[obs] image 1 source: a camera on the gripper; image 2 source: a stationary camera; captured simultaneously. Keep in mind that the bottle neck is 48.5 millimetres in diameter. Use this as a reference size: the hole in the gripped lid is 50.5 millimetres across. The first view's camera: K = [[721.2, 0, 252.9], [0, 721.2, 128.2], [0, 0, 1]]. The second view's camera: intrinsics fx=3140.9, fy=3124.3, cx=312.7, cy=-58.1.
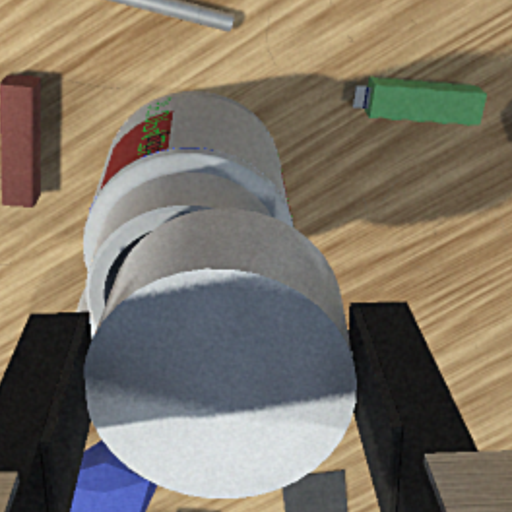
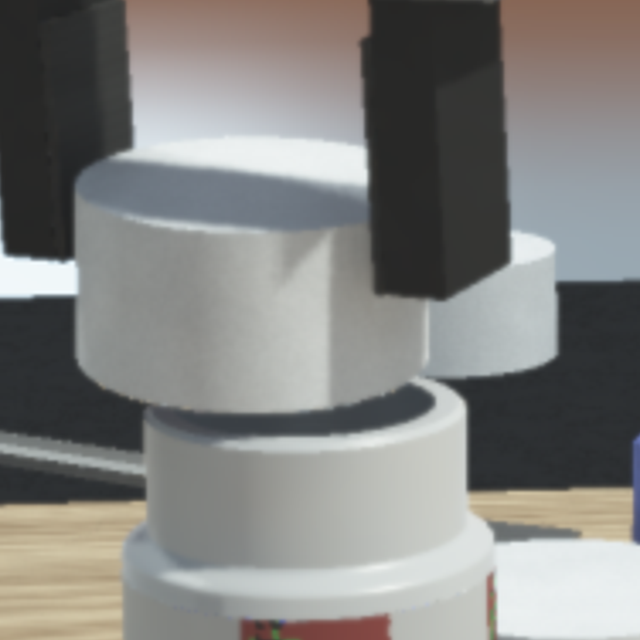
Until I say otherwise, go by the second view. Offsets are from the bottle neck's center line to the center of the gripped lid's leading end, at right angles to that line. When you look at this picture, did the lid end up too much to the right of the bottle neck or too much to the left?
left
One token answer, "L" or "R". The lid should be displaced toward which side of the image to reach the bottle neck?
R
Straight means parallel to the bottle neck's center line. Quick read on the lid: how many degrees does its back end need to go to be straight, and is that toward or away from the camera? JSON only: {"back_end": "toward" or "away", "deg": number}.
{"back_end": "away", "deg": 5}
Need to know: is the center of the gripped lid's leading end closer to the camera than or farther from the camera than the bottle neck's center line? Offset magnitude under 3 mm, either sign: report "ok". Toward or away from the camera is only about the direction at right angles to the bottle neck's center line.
farther
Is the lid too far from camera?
Yes
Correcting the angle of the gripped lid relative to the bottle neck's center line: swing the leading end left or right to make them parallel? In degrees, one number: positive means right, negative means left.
2
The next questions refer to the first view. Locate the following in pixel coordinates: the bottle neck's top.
(187, 297)
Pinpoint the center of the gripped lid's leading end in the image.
(226, 313)
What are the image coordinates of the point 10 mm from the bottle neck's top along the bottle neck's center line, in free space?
(186, 323)
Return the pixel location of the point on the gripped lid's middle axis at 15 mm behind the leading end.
(223, 352)
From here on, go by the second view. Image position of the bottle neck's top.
(304, 403)
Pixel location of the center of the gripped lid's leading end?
(252, 354)
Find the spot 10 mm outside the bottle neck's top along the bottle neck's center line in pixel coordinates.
(303, 338)
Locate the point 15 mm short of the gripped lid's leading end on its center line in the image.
(252, 260)
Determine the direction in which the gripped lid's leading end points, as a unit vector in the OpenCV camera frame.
[-0.01, 0.98, 0.19]
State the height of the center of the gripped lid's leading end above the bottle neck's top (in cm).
0.65
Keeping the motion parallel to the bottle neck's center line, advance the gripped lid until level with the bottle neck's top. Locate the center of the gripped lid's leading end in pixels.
(253, 396)
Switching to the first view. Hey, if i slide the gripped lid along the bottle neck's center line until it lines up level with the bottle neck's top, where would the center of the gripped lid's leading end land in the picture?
(226, 296)
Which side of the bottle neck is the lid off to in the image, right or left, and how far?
Right, 9.2 mm
